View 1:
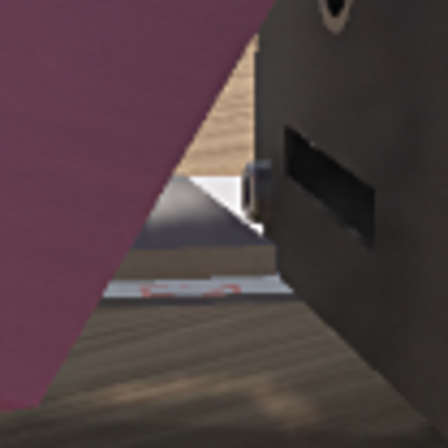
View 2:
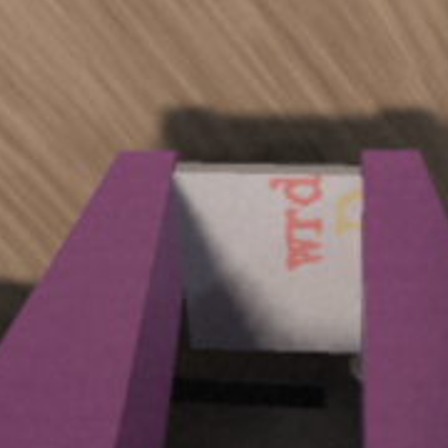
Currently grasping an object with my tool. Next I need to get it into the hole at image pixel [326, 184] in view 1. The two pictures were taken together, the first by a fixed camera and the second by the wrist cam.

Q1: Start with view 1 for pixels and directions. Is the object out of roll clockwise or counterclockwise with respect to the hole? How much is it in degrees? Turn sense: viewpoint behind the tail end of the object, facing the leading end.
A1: Clockwise, 1 degree
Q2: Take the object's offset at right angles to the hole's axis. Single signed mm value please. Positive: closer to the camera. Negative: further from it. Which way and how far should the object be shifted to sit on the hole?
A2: 6.1
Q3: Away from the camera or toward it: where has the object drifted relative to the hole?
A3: Away from it
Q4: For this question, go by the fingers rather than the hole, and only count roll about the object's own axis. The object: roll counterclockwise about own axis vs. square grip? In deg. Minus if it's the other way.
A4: -2
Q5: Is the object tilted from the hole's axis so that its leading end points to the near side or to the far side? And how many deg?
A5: Far side, 3 degrees
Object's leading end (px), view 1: (230, 223)
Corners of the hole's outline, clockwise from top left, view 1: (286, 128), (374, 193), (372, 247), (284, 176)
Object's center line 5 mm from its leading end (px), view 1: (155, 225)
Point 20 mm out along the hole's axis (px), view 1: (12, 192)
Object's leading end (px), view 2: (276, 344)
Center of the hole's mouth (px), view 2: (234, 391)
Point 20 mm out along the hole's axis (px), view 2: (234, 287)
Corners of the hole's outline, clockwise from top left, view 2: (147, 375), (325, 383), (324, 407), (141, 398)
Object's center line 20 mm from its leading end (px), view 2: (271, 239)
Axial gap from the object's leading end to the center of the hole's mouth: 5.1 mm
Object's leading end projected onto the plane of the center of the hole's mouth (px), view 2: (276, 369)
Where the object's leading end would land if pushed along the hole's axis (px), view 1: (306, 220)
